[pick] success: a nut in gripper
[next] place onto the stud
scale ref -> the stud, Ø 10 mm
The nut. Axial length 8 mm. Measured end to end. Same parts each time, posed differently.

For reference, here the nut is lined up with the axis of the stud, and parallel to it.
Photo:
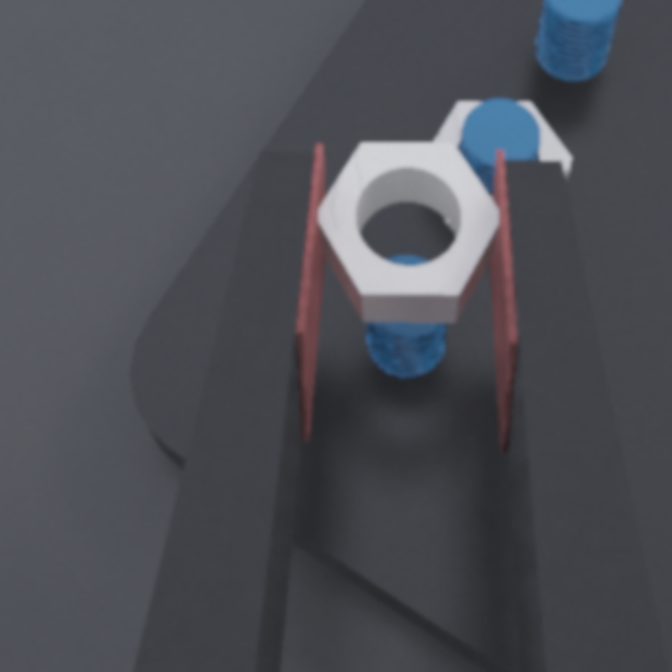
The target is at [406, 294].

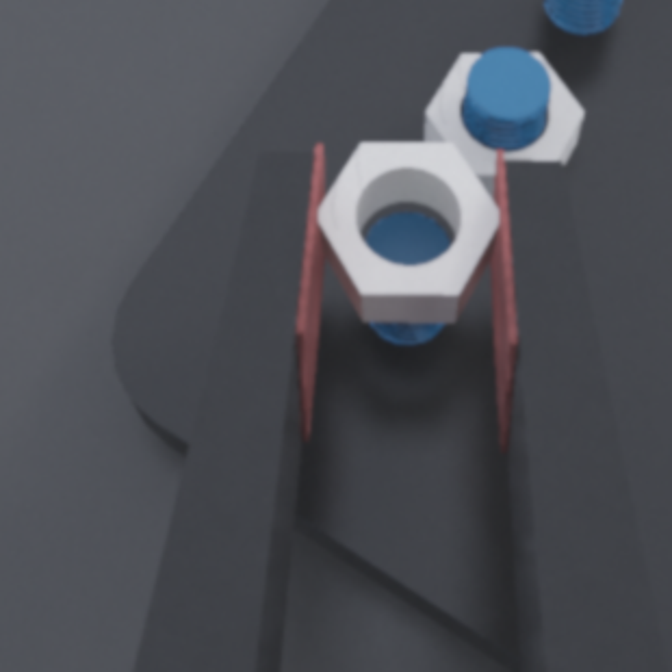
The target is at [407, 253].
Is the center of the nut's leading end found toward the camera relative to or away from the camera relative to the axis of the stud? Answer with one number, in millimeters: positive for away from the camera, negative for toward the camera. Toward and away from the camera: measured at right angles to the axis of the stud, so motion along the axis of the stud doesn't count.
0.0

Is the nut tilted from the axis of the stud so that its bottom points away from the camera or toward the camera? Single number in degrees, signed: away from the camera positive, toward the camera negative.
0

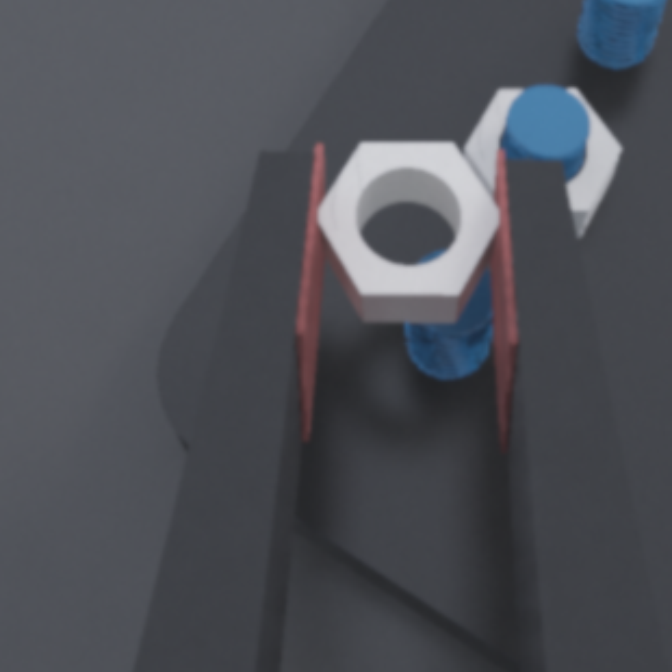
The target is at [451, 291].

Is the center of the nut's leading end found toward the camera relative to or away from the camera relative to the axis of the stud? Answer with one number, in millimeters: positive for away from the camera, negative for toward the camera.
2.0

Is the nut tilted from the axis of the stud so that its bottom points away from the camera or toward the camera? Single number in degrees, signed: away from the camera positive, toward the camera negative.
0

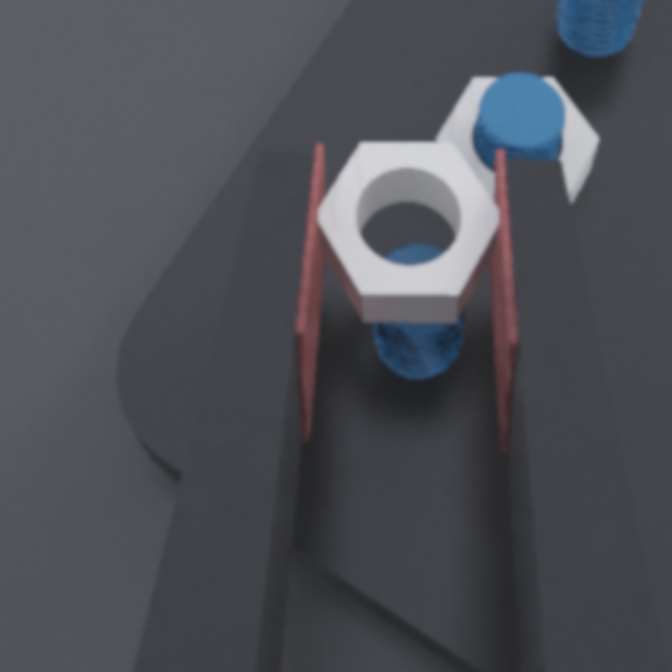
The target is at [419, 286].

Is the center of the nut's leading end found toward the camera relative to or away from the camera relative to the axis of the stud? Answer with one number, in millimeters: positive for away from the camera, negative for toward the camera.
4.0

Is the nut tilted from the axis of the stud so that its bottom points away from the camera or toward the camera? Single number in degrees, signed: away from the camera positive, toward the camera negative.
0

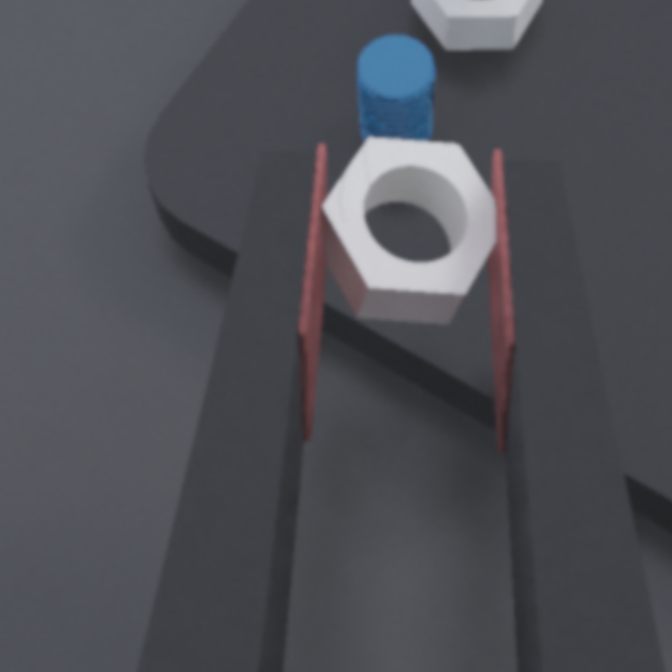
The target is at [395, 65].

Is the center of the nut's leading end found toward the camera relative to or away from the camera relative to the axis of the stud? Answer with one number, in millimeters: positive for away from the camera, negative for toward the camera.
-29.8

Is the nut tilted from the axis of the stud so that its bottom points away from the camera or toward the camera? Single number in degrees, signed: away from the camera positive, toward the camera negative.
1

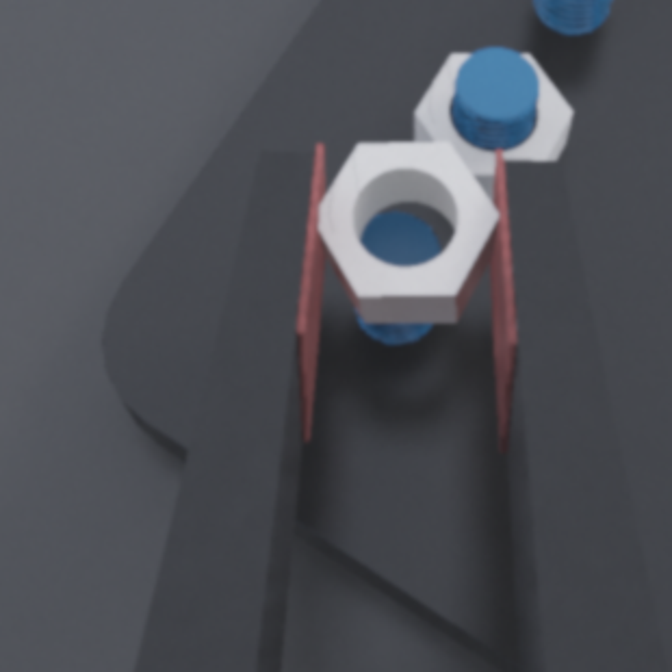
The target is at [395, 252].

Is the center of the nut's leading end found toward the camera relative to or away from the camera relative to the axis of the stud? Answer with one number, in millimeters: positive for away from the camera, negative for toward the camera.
-0.1

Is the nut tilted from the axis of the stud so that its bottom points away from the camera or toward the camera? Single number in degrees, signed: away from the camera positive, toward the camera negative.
1

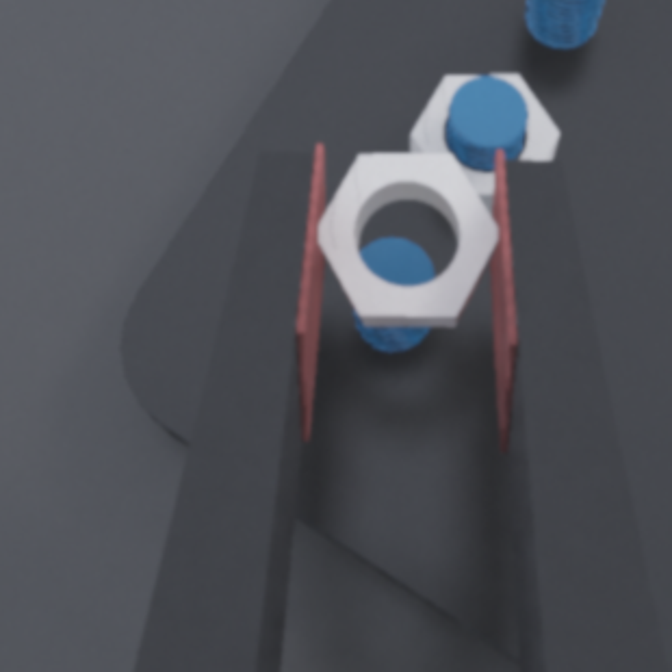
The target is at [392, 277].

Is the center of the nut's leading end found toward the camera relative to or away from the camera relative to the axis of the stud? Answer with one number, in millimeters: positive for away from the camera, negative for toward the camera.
-0.3

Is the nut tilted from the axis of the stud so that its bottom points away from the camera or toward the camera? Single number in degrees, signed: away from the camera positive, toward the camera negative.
7
